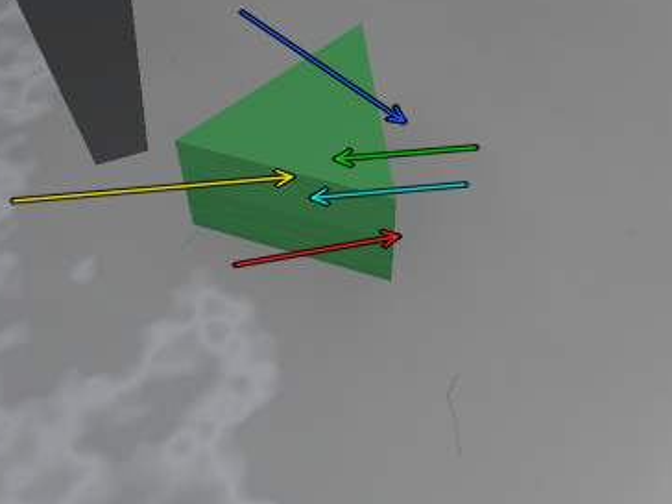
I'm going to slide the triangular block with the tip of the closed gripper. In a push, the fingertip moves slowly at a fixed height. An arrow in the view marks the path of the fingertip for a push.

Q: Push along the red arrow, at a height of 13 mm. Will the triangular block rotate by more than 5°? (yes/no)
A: yes
